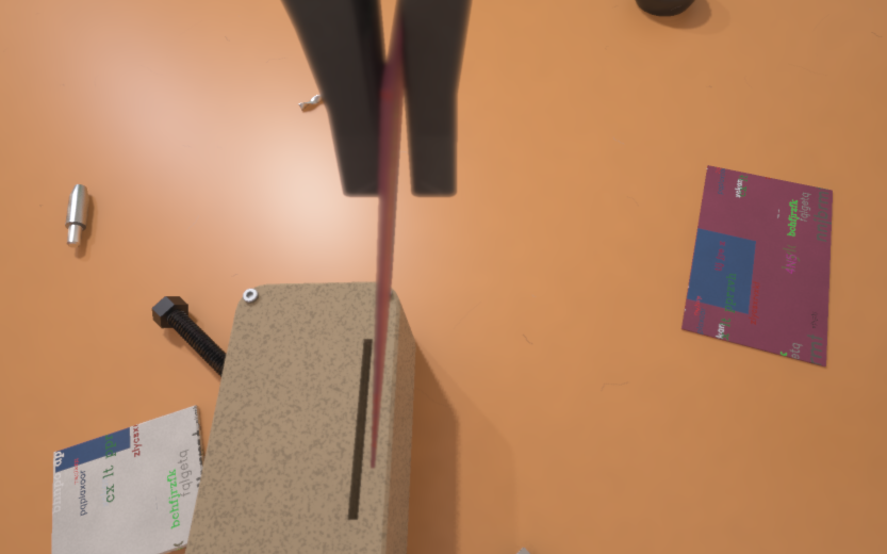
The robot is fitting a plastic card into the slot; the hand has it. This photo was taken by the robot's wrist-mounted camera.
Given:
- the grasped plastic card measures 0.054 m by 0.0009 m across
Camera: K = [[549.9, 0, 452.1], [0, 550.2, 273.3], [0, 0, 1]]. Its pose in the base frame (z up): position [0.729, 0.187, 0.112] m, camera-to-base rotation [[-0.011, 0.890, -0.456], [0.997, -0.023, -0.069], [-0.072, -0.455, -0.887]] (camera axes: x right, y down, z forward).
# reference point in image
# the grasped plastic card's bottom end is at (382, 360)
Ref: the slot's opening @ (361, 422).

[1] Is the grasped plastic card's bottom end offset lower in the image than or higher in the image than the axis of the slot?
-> Higher
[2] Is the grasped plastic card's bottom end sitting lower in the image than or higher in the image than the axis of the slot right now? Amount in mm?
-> Higher, 4.8 mm
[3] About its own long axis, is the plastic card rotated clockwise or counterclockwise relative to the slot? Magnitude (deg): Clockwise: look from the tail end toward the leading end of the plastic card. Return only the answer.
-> Counterclockwise, 1 degree
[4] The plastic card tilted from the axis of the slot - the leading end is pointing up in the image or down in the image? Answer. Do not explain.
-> Down
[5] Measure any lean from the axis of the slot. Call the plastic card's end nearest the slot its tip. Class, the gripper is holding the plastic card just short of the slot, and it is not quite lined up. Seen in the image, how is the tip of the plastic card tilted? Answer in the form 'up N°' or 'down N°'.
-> down 16°
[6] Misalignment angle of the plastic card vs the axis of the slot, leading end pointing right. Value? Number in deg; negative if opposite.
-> -11
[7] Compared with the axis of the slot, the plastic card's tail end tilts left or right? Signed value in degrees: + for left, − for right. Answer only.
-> -11
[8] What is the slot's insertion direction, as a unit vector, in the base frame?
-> [0.00, 0.00, -1.00]
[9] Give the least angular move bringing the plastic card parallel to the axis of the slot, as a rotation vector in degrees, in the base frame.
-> [11, 16, 0]
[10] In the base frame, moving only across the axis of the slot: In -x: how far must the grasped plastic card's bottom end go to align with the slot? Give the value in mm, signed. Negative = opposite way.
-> -4.9
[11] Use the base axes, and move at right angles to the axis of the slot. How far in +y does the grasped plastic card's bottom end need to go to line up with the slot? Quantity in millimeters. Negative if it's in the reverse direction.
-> -15.3
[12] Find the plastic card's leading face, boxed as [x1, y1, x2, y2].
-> [371, 282, 391, 462]
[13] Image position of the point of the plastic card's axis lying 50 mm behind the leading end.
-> (391, 200)
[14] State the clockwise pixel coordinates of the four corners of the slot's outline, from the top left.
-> (363, 338), (372, 338), (357, 520), (347, 520)
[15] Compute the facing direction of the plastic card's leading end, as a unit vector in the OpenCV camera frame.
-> [-0.12, 0.68, 0.72]
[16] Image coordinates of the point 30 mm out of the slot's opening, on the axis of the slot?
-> (336, 398)
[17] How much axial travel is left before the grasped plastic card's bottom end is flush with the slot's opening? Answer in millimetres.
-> 46.5 mm
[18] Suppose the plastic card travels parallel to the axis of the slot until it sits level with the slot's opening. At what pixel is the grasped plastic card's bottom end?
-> (409, 406)
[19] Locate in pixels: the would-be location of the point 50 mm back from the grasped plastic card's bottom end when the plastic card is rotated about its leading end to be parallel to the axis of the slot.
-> (325, 263)
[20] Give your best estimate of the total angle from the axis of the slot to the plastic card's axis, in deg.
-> 19 degrees
